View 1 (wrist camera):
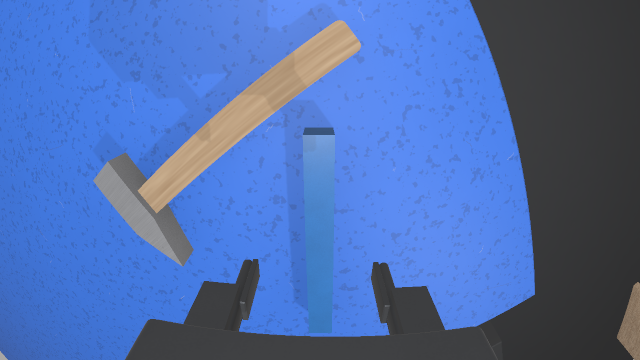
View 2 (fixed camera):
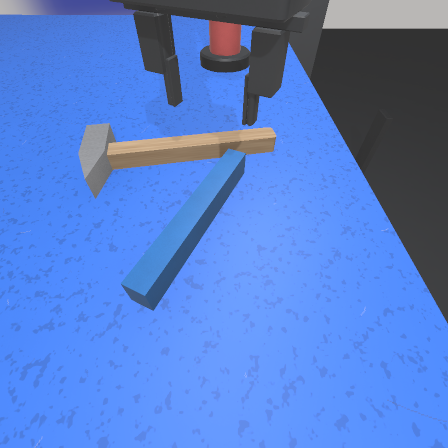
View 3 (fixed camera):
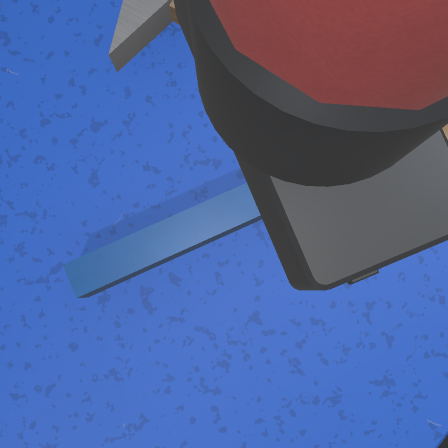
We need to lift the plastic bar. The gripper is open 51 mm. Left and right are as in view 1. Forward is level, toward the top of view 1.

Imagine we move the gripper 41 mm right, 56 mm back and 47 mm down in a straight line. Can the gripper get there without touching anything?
Yes
